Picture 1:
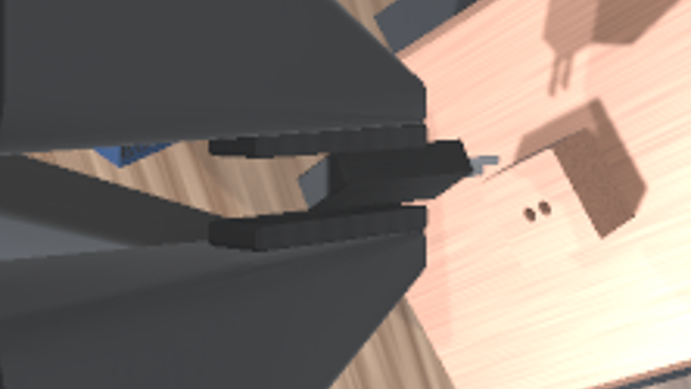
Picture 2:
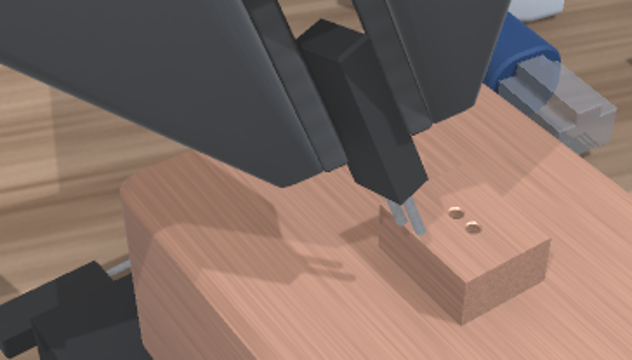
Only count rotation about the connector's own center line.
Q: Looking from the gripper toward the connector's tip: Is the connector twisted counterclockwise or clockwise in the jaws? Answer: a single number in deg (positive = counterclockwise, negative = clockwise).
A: 29
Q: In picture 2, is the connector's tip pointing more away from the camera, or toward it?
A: away
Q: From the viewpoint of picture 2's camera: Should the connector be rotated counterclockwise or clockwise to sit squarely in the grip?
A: clockwise
